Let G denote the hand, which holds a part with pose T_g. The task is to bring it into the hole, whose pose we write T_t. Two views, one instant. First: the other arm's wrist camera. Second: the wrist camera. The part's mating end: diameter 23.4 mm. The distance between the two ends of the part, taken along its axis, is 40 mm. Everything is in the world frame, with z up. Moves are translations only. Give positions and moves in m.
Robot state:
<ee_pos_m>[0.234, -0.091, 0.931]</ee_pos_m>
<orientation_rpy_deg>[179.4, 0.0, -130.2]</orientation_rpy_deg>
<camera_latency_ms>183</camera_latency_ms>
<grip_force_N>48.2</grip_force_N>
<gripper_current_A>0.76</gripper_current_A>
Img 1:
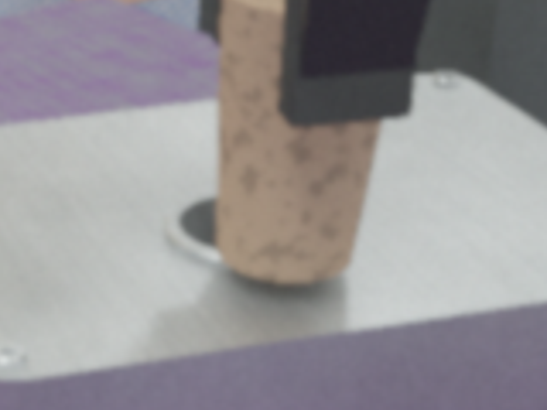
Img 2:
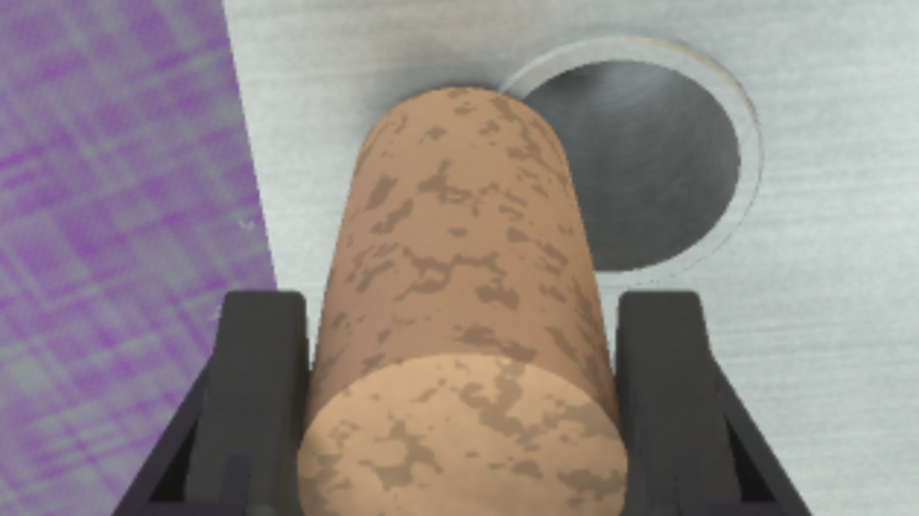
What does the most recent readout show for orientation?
[179.4, 0.0, -130.2]
